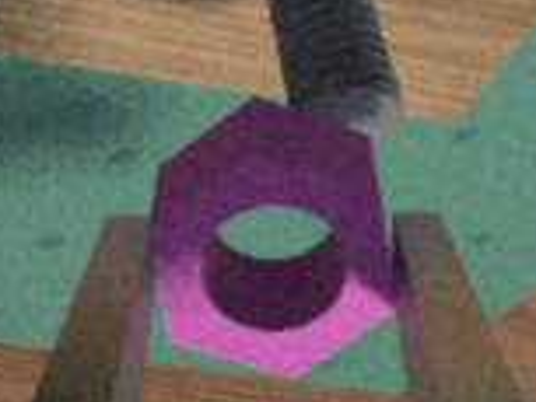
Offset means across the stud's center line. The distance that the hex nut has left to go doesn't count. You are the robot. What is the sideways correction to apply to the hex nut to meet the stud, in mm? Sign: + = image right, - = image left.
+14.7 mm
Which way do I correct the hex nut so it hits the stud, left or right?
right
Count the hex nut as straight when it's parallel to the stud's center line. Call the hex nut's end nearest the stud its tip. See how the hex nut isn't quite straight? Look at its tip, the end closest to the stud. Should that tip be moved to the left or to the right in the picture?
Left
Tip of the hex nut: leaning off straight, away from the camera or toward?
Away
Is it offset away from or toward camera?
Toward
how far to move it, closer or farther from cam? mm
farther, 9.0 mm
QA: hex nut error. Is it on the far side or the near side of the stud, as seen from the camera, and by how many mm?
Near side, 9.0 mm
